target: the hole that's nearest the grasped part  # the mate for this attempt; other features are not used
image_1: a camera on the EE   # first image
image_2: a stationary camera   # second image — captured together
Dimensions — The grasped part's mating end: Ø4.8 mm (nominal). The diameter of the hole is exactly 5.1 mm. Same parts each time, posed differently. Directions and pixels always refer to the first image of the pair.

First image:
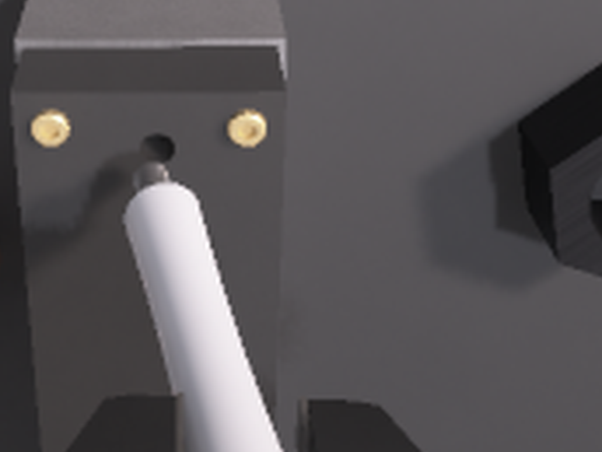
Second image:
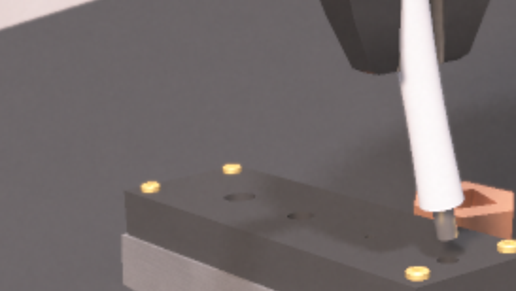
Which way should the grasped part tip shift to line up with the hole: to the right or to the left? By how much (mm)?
Right, 0.9 mm
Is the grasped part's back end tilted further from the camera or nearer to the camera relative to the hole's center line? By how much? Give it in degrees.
Nearer, 1.1°
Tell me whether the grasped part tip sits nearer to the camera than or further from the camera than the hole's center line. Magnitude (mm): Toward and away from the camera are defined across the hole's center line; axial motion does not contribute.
Further, 0.9 mm
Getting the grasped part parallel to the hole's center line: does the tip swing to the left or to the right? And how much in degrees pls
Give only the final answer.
Right, 11.6°
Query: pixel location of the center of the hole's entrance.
[157, 148]

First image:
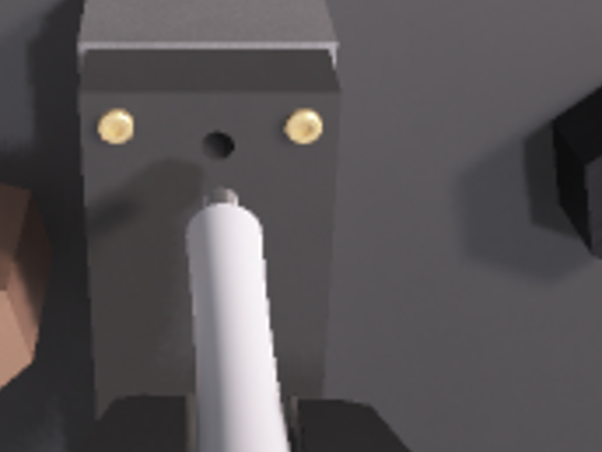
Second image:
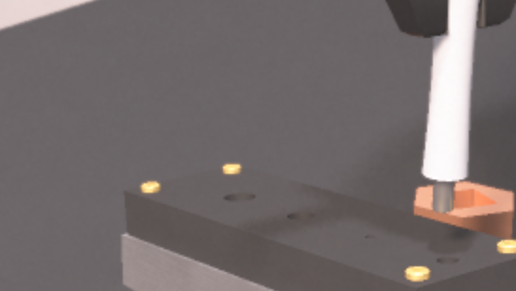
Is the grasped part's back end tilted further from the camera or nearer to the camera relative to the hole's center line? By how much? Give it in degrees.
Nearer, 7.1°
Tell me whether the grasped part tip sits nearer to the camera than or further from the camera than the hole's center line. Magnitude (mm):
Further, 1.3 mm
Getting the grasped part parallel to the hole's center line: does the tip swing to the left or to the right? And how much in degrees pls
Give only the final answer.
Right, 0.7°
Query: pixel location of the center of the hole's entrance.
[217, 146]

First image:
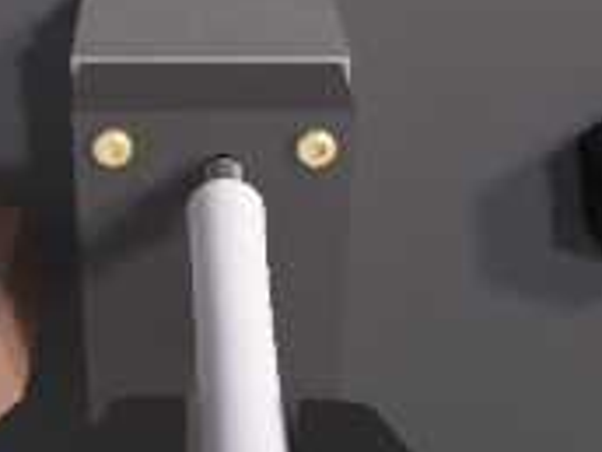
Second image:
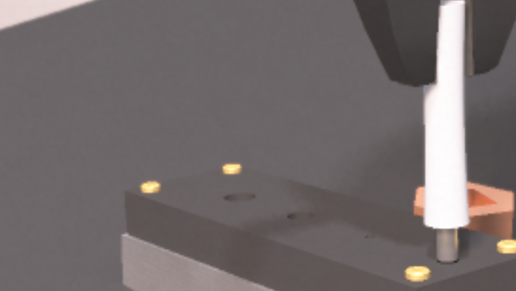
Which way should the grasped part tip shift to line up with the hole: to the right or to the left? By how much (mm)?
0.0 mm
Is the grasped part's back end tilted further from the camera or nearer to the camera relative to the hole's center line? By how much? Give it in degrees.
Further, 0.2°
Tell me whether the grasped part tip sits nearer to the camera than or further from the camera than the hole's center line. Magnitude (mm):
0.0 mm
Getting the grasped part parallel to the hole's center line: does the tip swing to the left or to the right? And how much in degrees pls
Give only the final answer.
0.0°
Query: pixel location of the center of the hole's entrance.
[222, 168]

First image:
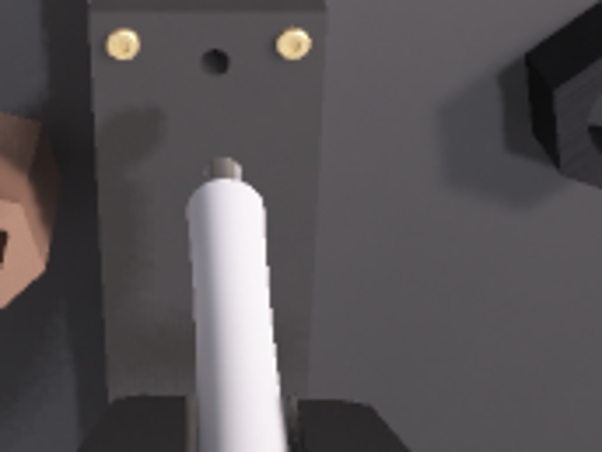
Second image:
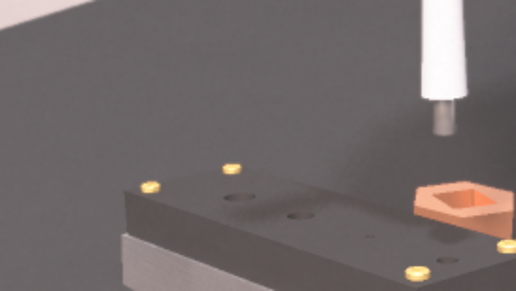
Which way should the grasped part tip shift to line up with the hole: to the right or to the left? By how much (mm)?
0.0 mm
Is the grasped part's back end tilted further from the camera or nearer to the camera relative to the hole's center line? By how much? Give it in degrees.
0.0°
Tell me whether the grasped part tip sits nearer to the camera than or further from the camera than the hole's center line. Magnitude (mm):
0.0 mm
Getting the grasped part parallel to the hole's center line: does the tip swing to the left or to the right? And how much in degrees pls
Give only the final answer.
0.0°
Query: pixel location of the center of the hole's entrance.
[214, 62]
